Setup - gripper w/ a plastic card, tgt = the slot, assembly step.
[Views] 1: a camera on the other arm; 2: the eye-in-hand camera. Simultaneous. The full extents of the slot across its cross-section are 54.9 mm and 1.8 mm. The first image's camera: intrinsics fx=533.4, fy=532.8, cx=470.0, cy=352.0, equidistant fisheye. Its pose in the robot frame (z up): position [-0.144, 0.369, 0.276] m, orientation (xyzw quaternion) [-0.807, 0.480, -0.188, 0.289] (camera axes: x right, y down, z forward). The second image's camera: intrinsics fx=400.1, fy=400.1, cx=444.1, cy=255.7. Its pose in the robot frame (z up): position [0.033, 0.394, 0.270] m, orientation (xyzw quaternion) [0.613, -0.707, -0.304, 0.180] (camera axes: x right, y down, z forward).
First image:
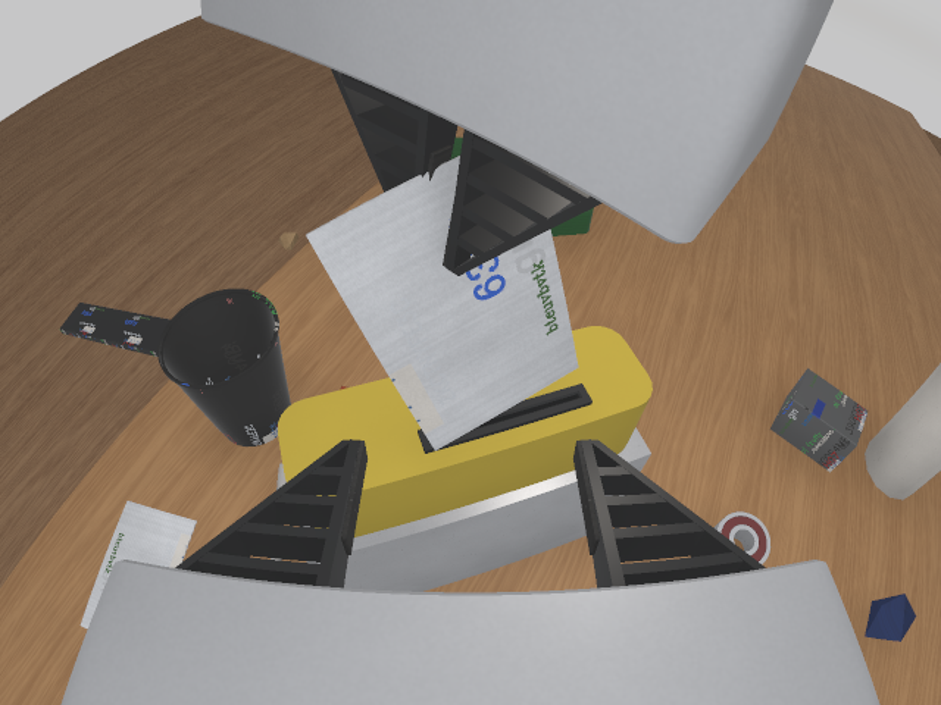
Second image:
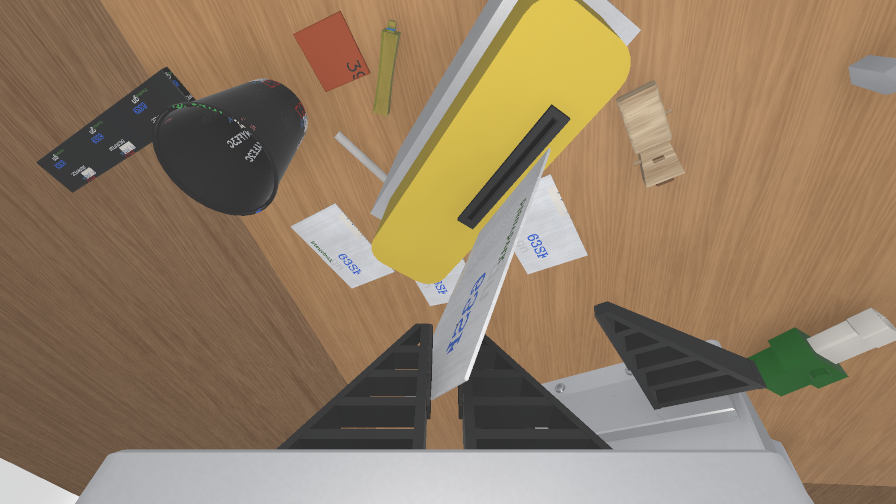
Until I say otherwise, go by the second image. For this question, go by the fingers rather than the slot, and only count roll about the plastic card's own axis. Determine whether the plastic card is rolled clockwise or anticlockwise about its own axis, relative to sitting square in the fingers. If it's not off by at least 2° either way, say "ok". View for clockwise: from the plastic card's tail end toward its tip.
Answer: Clockwise
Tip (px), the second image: (510, 196)
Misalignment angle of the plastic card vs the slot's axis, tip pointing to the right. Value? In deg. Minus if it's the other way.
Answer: 15.3
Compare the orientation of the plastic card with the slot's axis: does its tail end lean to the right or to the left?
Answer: Left
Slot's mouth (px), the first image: (508, 415)
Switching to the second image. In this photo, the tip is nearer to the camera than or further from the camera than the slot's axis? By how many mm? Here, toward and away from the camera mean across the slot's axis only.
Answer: Further, 3.6 mm
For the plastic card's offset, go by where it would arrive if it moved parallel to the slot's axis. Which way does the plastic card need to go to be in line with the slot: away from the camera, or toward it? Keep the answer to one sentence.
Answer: It needs to go toward the camera.
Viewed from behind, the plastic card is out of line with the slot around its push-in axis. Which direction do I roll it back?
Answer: Clockwise
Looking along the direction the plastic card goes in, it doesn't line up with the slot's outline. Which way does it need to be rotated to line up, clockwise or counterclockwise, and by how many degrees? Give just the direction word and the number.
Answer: clockwise 6.7
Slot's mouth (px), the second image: (507, 175)
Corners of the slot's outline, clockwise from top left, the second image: (551, 120), (555, 123), (471, 220), (468, 218)
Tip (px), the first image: (508, 408)
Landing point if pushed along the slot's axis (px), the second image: (510, 183)
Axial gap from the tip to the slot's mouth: 9.9 mm
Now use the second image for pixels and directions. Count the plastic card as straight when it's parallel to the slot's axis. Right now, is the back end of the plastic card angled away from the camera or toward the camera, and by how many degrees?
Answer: Away from the camera, 7.8 degrees
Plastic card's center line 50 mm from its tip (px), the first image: (465, 295)
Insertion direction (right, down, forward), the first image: [-0.03, 0.65, 0.76]
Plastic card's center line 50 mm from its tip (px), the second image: (468, 296)
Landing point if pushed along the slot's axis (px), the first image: (505, 424)
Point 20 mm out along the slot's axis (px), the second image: (507, 202)
